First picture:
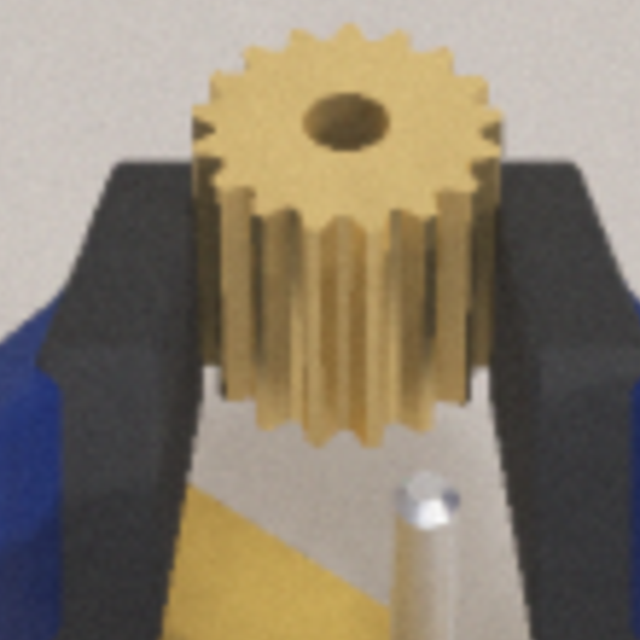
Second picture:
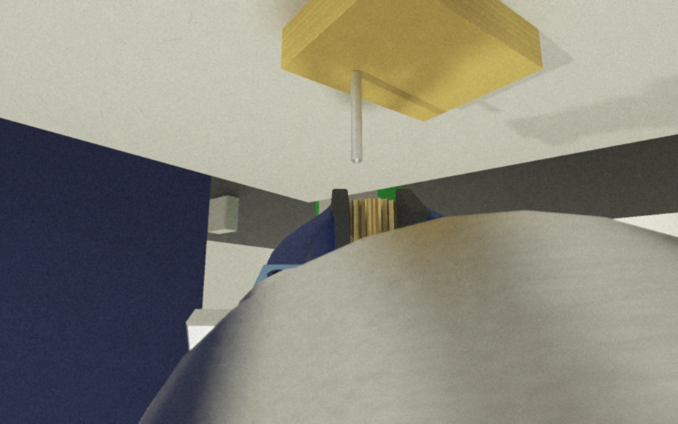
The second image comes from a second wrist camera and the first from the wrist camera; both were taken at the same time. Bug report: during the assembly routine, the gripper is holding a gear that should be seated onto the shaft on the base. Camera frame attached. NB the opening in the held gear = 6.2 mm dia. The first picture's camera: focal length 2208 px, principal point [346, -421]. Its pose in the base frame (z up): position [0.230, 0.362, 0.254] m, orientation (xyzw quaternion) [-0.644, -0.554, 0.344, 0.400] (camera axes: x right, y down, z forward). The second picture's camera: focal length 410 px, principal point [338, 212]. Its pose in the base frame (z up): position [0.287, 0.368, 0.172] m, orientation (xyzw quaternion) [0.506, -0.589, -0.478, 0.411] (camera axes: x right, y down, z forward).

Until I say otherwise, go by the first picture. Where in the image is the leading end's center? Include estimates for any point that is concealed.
[346, 330]
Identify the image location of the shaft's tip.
[425, 488]
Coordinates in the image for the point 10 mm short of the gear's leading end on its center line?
[346, 228]
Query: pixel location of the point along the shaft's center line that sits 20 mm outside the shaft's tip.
[430, 300]
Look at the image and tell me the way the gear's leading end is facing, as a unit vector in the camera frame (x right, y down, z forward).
[0.00, 0.90, 0.44]
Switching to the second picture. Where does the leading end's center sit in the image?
[371, 203]
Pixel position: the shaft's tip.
[356, 163]
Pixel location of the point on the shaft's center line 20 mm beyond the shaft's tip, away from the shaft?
[357, 205]
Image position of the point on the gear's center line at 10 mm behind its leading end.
[372, 225]
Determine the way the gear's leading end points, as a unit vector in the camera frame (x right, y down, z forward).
[0.00, -0.98, 0.21]
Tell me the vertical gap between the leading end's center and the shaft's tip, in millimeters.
20.1
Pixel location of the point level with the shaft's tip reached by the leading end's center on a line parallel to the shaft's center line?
[371, 160]
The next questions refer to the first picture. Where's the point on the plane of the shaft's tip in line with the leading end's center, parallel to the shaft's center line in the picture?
[346, 521]
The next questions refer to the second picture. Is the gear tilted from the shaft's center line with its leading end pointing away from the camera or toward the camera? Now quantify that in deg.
0.0°
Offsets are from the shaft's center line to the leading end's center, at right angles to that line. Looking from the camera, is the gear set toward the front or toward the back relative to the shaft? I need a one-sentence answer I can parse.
It is set toward the front.
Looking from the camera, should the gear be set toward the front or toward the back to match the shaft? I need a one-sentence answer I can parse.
It should be set toward the back.
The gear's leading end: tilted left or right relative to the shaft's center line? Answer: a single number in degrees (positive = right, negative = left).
0.0
